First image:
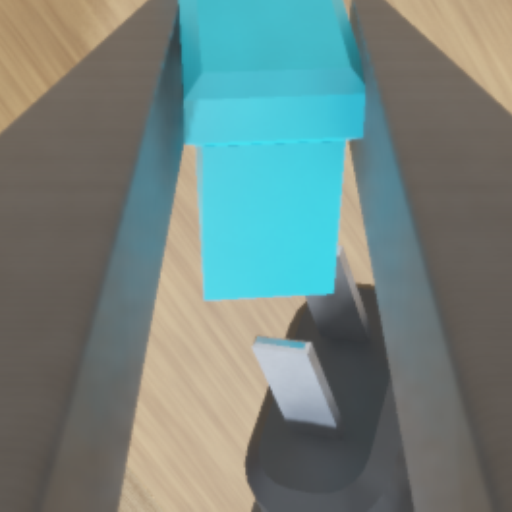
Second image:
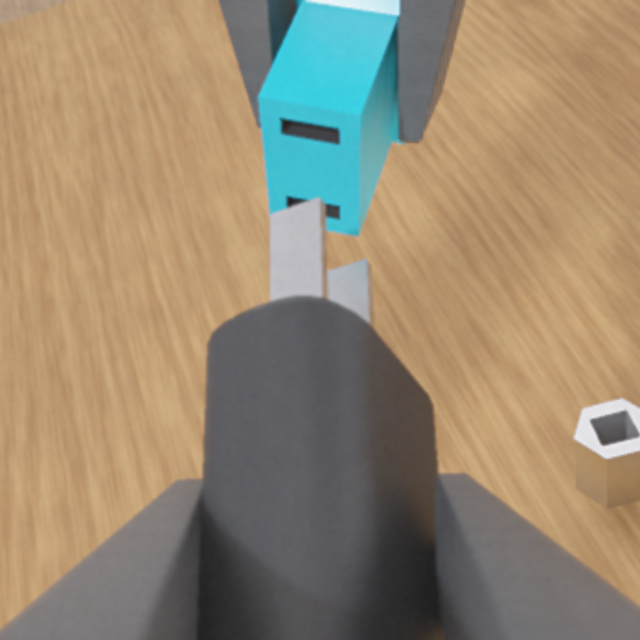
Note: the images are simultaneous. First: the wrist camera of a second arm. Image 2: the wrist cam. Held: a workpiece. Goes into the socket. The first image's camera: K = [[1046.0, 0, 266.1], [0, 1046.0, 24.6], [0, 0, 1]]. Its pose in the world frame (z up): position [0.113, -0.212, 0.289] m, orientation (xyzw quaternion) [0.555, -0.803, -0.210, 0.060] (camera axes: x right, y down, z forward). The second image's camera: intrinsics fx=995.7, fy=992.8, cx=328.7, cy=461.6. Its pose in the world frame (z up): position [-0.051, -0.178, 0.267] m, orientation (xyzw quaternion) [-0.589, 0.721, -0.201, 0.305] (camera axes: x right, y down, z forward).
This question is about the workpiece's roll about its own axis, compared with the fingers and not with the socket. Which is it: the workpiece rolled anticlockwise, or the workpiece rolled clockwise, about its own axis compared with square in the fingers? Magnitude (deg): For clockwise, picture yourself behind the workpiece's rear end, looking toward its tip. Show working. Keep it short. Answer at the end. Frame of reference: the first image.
Across its tip, its midline runs from (271, 289) to (324, 295)
Square in the fingers, that would run from (270, 300) to (325, 284)
So it's rolled about 26° anticlockwise
Final answer: anticlockwise, 26°
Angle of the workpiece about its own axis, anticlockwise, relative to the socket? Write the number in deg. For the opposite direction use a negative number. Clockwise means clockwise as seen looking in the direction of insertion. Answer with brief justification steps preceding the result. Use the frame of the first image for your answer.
Across its tip, its midline runs from (271, 289) to (324, 295)
Matched to the socket, that would run from (270, 299) to (325, 285)
So it's rolled about 25° anticlockwise
Final answer: 25
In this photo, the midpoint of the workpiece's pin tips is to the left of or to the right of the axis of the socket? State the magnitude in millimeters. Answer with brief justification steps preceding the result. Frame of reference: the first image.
Tip at (297, 292), socket at (259, 223)
Gap along the axis ≈ 10.4 mm
Pushed straight in, it lands at (301, 221)
Its miss has a component of 42.1 px to the right
Scale that way ≈ 9.66 px/mm
Offset = 42.1 / 9.66 = 4.4 mm
Final answer: right, 4.4 mm
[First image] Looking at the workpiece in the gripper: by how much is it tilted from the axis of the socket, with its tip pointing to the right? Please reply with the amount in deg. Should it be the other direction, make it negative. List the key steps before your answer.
Tip at (297, 292)
30 mm back along its center line: (355, 436)
If it were straight, that would be at (288, 463)
The difference has a component of 66.5 px to the right
At about 8.0 px/mm, that's 66.5 / 8.0 = 8.3 mm
Its rear end leans asin(8.3 / 30) = 16° that way, so its tip points to the left
Final answer: -16
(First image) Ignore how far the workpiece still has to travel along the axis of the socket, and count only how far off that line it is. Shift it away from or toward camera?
Toward
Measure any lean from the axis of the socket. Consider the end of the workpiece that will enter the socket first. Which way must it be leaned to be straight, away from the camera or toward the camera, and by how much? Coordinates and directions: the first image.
Away from the camera, 7°
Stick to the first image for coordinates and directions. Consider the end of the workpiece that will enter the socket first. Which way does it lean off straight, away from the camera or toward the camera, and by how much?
Toward the camera, 7°
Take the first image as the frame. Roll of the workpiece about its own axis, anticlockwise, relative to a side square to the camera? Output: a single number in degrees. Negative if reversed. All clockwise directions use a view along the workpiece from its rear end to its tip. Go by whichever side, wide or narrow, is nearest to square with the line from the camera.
35
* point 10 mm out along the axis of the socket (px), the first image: (257, 292)
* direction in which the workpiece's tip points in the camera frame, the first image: [-0.26, -0.76, -0.60]
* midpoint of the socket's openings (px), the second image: (311, 171)
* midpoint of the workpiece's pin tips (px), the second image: (322, 238)
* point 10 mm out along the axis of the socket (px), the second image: (288, 228)
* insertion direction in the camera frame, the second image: [0.27, -0.84, 0.48]
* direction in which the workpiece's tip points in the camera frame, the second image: [-0.02, -0.90, 0.44]
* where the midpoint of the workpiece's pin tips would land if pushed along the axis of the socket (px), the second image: (345, 177)
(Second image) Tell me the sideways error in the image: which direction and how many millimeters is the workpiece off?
Right, 4.2 mm
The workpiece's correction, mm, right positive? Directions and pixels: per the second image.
-4.2 mm
